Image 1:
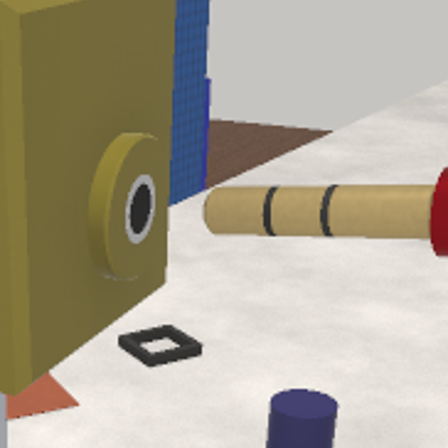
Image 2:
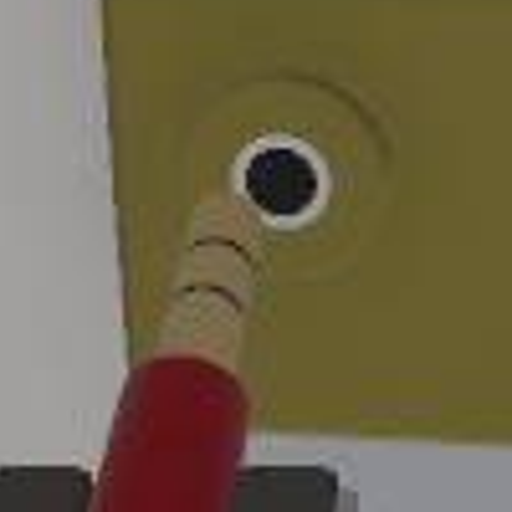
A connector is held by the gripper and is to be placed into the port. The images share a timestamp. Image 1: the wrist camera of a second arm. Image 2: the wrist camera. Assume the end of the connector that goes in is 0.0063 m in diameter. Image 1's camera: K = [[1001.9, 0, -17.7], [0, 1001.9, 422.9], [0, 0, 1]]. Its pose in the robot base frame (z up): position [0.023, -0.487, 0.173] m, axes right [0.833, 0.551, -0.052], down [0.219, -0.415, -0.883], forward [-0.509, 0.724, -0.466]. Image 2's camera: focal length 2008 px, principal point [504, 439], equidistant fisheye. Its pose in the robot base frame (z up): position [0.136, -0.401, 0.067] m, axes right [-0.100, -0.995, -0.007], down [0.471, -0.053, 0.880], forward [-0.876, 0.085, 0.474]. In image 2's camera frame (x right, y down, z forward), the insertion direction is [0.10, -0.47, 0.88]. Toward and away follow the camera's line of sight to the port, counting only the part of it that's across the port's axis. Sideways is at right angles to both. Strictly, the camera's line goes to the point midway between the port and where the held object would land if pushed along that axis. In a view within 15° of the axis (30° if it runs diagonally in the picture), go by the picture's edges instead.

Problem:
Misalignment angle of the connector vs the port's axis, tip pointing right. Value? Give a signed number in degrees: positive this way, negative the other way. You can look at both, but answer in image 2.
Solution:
-9

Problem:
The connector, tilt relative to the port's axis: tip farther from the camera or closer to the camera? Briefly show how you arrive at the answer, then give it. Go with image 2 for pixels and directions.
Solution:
If it were straight, the connector would be seen about 26° from end-on
It's seen about 30° from end-on
Its tail end leans 30 - 26 = 4° farther from the camera, so its tip points closer to the camera
Final answer: Closer

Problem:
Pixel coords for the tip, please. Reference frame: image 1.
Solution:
[210, 210]

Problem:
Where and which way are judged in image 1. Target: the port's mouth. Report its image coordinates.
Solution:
[140, 209]

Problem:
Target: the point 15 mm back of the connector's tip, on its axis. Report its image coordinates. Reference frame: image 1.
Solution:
[318, 211]

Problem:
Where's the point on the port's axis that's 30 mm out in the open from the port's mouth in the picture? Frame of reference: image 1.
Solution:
[364, 236]

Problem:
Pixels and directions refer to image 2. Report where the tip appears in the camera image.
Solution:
[228, 217]

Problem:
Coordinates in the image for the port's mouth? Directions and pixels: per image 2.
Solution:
[280, 182]

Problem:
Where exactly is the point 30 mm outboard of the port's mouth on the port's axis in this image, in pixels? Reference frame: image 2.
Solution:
[205, 316]

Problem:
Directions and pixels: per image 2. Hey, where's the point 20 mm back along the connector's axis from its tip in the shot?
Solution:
[200, 339]

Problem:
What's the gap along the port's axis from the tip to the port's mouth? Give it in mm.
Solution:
9.0 mm

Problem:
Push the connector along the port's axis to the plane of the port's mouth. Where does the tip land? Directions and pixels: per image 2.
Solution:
[250, 181]

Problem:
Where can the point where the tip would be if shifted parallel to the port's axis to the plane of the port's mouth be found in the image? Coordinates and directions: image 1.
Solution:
[149, 203]

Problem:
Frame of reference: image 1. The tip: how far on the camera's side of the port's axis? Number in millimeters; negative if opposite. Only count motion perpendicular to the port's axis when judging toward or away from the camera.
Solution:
-2.8
